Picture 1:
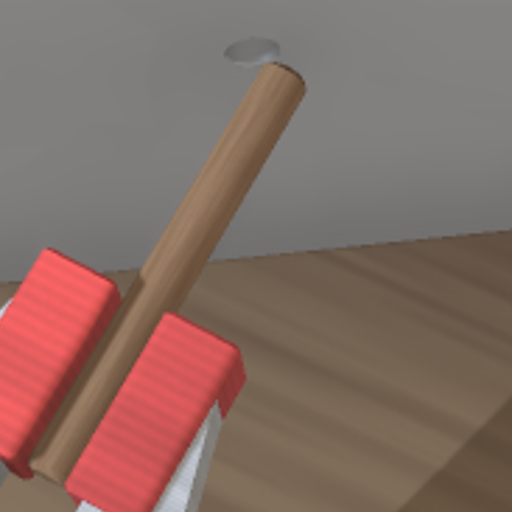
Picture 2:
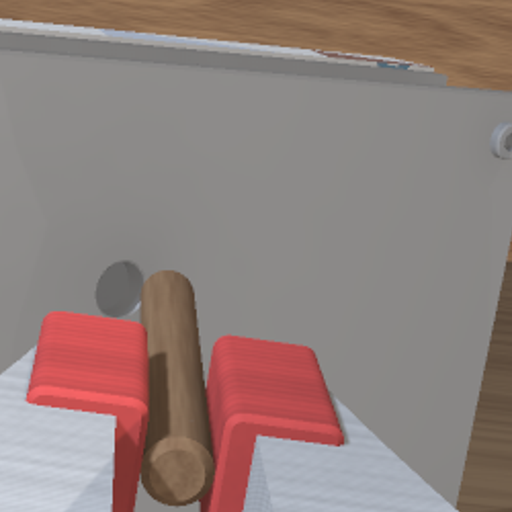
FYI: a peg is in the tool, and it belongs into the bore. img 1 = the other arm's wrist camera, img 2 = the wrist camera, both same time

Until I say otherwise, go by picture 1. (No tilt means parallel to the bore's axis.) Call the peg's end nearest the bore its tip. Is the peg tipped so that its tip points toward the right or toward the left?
Its tip points toward the right.
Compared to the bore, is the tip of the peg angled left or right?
Right.
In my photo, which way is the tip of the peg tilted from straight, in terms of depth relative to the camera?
Toward the camera
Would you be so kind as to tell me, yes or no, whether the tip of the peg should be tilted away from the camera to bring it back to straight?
Yes
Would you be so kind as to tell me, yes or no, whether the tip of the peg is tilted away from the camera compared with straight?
No
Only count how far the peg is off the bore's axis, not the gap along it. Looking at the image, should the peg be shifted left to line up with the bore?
Yes
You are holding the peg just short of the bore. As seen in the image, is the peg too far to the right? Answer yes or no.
Yes
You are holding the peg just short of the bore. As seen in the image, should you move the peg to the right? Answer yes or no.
No
